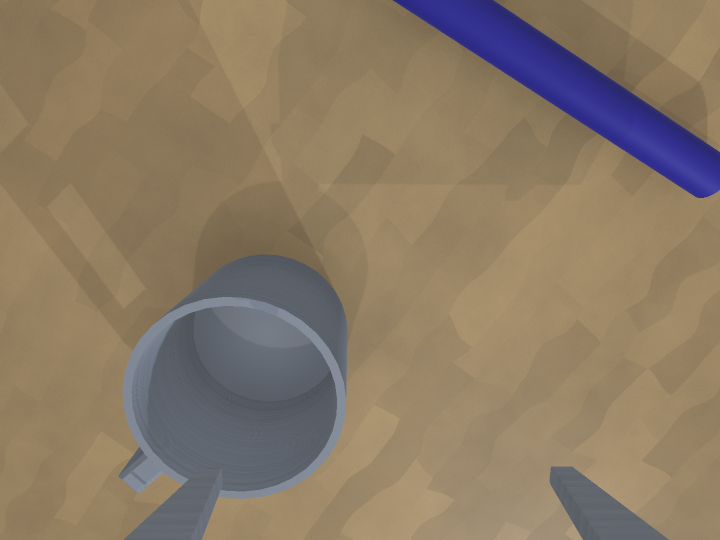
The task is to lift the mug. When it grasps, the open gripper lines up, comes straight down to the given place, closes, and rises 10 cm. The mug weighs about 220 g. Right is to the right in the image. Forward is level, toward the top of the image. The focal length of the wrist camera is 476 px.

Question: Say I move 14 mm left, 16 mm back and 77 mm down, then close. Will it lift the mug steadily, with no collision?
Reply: Yes.
